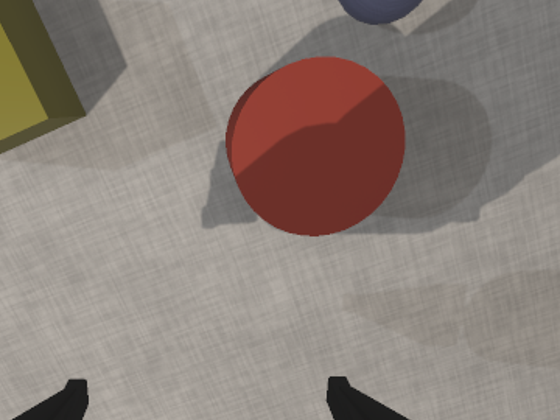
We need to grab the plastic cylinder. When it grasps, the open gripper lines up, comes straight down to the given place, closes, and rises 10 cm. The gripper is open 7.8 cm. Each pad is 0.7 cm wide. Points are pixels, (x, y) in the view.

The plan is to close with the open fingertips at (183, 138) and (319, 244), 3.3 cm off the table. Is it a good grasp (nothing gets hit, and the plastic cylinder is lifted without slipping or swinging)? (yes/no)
no
